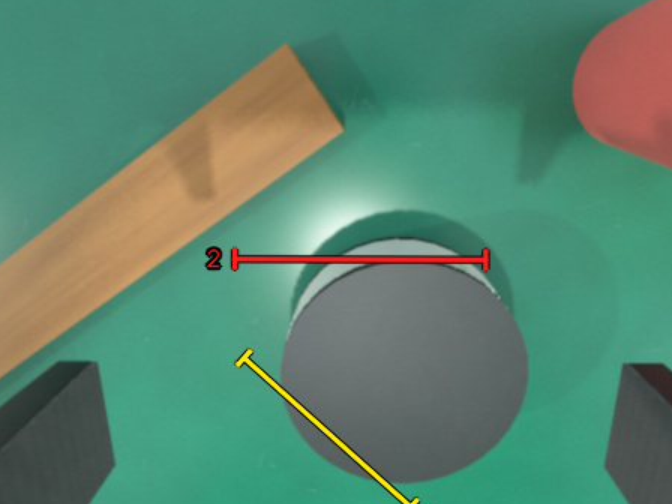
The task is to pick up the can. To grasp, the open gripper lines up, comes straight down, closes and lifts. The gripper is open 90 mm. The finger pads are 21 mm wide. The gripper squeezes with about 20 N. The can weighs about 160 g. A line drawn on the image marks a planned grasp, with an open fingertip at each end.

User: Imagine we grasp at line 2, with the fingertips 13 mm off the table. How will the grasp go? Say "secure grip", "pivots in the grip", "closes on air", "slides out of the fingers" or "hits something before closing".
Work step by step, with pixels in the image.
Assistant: Open fingertips: (234, 259) and (485, 259)
Way in: a finger hits the can at (498, 308).
Answer: hits something before closing
